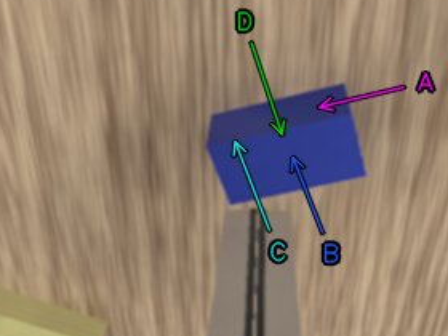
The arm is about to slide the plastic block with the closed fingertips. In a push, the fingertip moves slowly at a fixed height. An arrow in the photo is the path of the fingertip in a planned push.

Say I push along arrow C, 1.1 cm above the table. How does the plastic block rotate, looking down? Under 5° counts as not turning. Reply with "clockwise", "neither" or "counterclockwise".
clockwise
